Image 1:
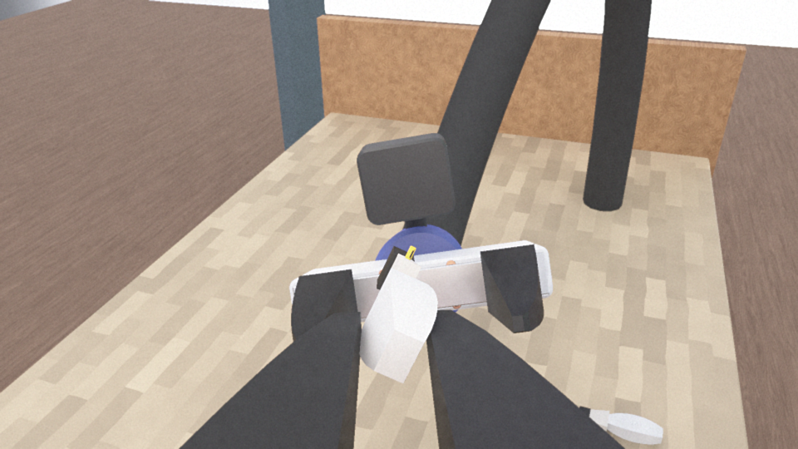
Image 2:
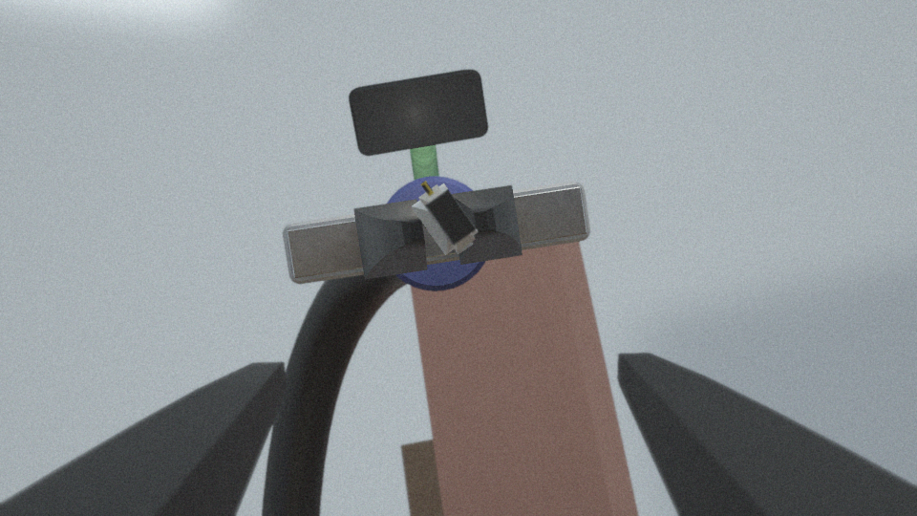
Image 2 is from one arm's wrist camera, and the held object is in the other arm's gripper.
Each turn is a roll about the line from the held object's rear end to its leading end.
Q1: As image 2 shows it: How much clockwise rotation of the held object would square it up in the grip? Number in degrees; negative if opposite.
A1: 27

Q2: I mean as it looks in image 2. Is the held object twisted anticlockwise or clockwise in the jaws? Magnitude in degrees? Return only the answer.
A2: 27° anticlockwise

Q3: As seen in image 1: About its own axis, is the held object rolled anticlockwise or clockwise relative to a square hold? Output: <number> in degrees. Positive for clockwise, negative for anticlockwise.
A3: 27

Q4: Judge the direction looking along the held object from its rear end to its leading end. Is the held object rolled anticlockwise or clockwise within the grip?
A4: clockwise

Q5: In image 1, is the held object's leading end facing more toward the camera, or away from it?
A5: away
